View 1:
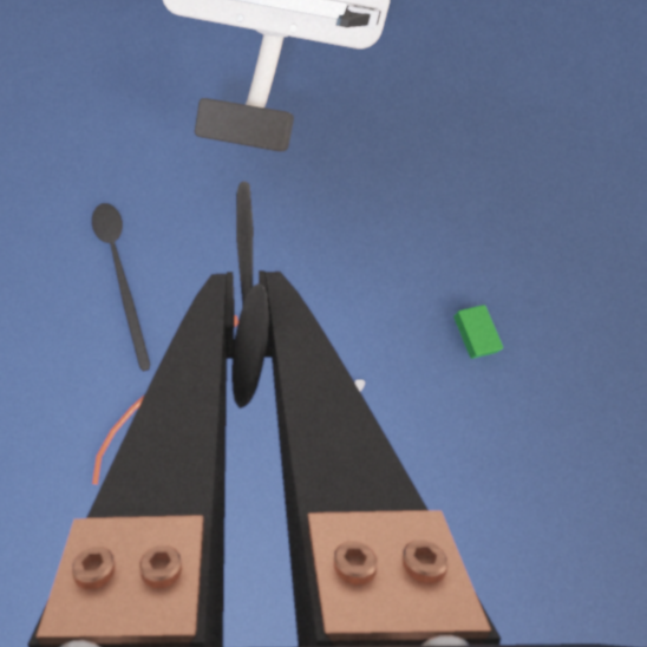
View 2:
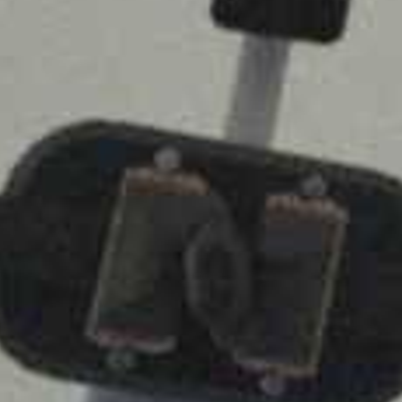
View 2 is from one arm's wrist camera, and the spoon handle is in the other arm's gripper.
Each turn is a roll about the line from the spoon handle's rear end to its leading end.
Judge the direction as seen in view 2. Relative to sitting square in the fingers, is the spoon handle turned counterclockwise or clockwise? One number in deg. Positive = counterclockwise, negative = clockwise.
17
